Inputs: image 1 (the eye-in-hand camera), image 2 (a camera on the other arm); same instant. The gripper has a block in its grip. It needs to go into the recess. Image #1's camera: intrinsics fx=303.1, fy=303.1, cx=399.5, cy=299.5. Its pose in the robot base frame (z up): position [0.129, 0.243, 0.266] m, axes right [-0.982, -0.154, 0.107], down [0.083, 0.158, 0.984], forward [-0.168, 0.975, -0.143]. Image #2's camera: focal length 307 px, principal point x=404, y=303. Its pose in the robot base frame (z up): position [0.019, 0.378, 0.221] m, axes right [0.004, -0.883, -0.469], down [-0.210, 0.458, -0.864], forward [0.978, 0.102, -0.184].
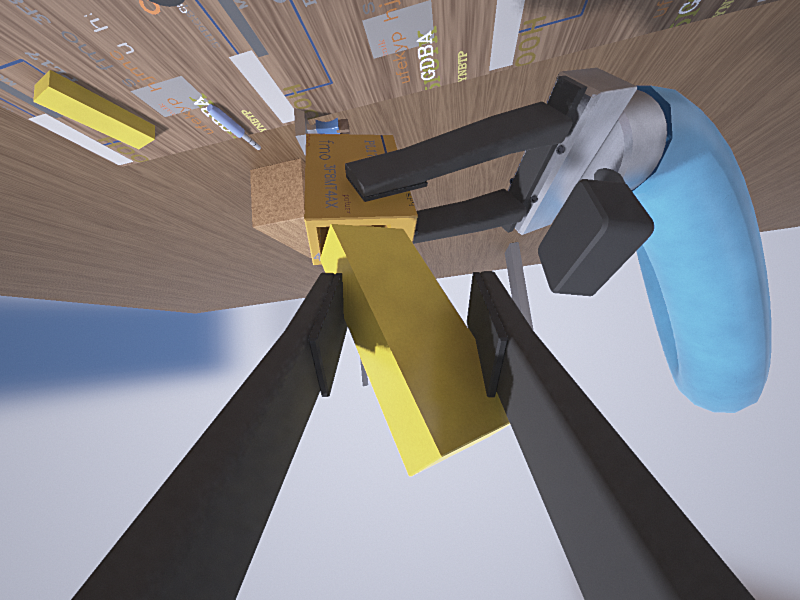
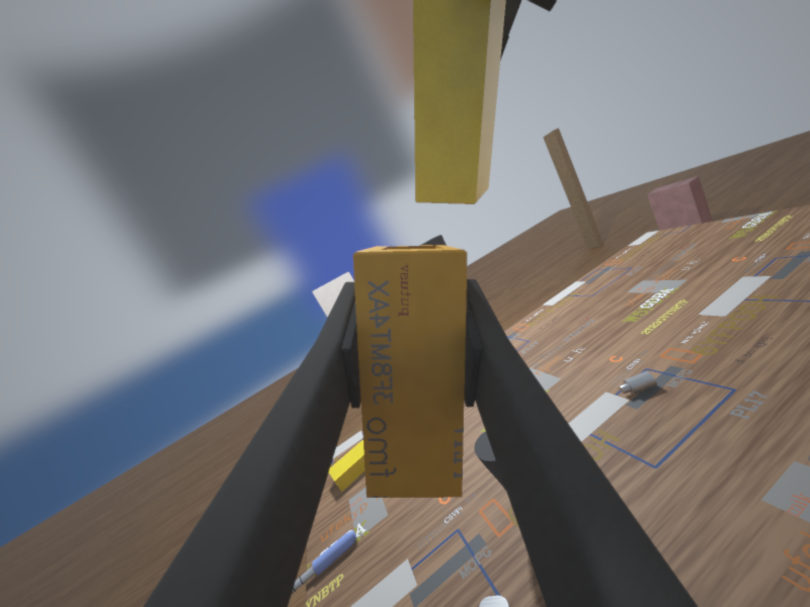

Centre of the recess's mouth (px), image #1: x=354, y=241
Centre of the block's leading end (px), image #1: x=362, y=243
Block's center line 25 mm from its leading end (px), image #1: x=387, y=290
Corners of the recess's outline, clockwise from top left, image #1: x=316, y=227, x=391, y=224, x=388, y=253, x=320, y=257
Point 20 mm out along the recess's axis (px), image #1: x=358, y=274
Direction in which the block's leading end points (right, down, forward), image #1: [-0.42, -0.76, 0.50]
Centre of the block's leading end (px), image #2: x=455, y=195
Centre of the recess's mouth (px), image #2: x=412, y=247
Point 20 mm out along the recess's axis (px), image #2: x=411, y=184
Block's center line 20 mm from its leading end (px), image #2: x=459, y=122
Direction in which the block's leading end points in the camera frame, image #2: [0.03, 0.89, 0.46]
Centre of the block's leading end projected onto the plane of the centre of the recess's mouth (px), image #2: x=455, y=246
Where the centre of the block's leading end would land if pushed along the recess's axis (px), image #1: x=358, y=216
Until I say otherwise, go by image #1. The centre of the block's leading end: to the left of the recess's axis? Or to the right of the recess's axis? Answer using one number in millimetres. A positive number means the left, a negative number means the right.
-3.1
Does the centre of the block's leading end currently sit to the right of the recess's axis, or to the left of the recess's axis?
Right
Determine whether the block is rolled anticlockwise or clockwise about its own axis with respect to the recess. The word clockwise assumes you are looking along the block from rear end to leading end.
Clockwise
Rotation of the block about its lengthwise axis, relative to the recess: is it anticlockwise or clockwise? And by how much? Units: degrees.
19.3° clockwise
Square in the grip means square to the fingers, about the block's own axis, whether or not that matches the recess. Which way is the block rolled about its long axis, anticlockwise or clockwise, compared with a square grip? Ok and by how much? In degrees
27.1° clockwise
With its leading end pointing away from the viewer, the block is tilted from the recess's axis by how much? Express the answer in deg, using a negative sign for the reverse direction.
-1.5
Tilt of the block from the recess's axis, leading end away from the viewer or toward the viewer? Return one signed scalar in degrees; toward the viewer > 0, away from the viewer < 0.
+1.5
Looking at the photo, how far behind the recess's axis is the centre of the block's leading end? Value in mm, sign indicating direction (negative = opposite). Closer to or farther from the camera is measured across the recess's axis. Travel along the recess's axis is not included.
-13.8
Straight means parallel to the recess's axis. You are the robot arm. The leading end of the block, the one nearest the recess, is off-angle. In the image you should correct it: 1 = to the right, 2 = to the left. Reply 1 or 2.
1
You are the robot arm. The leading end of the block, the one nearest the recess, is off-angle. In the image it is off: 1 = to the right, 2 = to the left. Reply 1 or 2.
2
